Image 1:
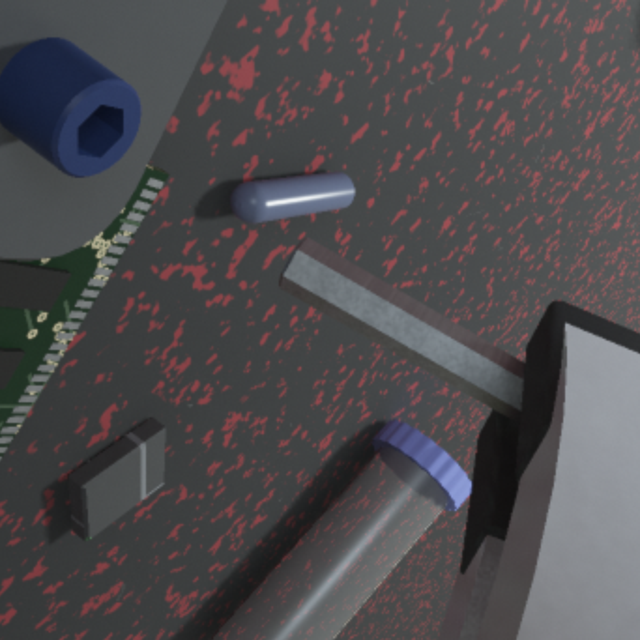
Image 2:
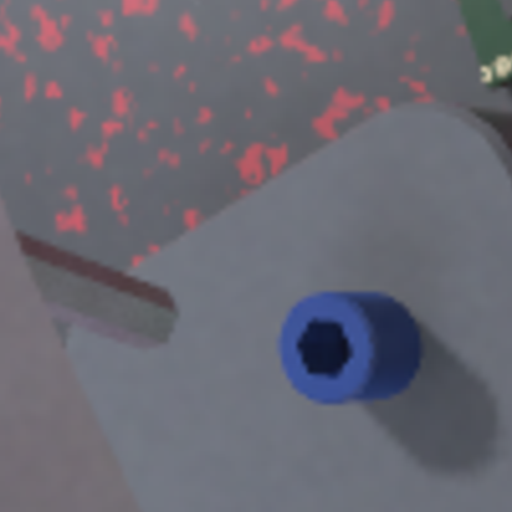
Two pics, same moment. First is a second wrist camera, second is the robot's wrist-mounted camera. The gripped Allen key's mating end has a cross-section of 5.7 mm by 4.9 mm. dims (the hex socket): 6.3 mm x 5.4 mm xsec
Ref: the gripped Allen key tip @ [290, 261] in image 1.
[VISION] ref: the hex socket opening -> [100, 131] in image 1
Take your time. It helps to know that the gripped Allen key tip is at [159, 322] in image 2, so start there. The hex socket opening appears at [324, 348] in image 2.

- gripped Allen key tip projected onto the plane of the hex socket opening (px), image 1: [123, 137]
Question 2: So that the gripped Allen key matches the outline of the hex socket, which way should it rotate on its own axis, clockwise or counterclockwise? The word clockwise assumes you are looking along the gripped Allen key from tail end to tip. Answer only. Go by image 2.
clockwise
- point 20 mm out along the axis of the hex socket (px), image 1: [258, 248]
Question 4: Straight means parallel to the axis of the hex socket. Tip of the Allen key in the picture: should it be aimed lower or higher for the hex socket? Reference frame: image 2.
higher
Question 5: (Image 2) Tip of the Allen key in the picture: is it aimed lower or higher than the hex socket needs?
lower
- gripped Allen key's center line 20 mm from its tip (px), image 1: [470, 364]
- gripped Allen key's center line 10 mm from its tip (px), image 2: [68, 287]
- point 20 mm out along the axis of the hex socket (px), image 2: [185, 356]
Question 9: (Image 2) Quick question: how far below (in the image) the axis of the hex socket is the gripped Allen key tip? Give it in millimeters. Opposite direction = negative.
-3.1
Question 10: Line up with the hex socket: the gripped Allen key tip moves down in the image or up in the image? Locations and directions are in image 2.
down
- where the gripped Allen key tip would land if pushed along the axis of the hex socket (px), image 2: [312, 316]
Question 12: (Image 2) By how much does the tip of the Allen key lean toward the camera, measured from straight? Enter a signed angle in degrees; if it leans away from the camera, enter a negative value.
8.5°
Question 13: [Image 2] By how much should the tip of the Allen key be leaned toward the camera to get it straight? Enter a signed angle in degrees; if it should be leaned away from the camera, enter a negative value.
-8.5°
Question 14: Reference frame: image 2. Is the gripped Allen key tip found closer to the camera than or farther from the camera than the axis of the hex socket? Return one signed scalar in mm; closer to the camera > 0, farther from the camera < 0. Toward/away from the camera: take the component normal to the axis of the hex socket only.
-1.0
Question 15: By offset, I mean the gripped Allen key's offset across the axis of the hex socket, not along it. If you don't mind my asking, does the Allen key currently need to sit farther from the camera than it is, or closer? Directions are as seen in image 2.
closer
